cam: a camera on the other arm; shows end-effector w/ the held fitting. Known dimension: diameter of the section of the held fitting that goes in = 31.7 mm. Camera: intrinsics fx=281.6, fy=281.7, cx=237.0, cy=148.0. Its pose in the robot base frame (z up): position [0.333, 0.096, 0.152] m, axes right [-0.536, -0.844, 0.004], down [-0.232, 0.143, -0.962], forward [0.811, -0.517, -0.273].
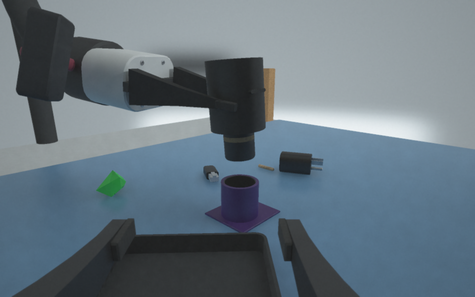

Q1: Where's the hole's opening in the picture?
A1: [239, 181]

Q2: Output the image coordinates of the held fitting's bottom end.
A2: [240, 157]

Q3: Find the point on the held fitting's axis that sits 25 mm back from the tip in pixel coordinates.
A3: [238, 133]

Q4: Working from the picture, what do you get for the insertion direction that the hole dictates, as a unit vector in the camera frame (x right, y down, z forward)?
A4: [0.00, 0.96, 0.27]

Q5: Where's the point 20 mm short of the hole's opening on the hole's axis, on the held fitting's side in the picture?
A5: [240, 162]

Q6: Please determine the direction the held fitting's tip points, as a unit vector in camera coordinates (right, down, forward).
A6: [0.07, 0.96, 0.27]

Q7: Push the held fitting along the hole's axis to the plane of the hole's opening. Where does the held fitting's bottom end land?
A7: [240, 178]

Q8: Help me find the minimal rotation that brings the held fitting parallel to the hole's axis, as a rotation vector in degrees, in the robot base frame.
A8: [3, -2, 0]

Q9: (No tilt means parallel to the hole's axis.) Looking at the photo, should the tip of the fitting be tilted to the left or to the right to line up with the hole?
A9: To the left.

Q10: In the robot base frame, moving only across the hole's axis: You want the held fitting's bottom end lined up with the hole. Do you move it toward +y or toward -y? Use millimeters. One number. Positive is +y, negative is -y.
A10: +4.9

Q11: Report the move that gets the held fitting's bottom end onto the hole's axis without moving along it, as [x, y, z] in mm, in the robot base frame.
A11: [-7.3, 4.9, 0.0]

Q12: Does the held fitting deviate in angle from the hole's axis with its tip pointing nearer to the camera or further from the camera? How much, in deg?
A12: 0 degrees

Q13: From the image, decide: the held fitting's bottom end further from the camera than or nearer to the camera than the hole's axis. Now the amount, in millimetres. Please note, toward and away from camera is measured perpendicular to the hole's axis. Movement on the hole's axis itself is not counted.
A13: Hard to tell from this view: probably between 5.0 mm further and 17.0 mm further. A closer look or another angle would help.
